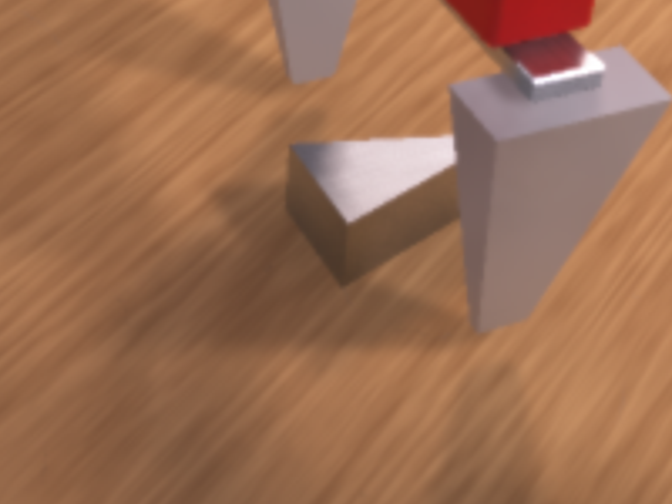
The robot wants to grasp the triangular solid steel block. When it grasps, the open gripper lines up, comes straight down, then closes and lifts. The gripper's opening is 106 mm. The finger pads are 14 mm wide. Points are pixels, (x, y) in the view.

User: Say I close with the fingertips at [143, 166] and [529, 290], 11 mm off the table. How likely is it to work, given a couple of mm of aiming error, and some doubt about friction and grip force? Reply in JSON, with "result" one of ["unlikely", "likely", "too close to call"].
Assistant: {"result": "too close to call"}
